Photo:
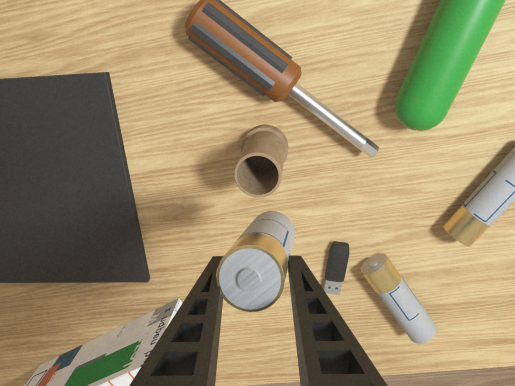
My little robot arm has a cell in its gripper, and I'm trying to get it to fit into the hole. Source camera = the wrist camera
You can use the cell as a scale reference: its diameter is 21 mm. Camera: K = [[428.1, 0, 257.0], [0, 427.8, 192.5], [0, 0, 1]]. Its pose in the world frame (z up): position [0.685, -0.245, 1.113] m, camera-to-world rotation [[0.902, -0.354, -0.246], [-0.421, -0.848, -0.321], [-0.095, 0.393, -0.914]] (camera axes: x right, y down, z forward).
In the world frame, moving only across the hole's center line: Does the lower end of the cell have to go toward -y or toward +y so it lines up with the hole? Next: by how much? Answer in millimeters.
15.7 mm +y
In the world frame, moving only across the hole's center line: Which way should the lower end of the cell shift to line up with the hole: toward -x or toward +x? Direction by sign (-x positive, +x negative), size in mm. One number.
4.4
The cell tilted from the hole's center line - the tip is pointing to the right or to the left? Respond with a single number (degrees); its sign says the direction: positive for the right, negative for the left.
5
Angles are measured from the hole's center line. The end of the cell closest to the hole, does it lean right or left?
It leans right.
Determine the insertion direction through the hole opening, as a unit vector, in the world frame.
[0.00, 0.00, -1.00]
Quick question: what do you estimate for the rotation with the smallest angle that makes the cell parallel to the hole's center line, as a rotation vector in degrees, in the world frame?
[16, -5, 0]
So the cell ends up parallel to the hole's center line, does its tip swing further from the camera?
No
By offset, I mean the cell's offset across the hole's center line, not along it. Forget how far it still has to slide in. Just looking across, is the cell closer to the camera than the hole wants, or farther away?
farther away
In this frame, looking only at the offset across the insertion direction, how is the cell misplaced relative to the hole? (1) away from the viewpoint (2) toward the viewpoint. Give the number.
1
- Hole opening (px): [257, 175]
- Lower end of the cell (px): [272, 233]
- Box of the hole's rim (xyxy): [237, 155, 278, 194]
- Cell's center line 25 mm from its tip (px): [266, 245]
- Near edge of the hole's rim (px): [261, 156]
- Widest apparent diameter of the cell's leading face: 45 px
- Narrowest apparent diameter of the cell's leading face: 44 px
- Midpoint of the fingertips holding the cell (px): [256, 263]
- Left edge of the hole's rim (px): [237, 171]
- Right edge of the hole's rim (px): [278, 179]
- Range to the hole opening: 23.2 cm
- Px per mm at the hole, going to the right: 1.8
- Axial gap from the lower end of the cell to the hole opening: 41.2 mm
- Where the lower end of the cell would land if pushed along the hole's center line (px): [276, 197]
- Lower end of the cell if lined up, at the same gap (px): [249, 208]
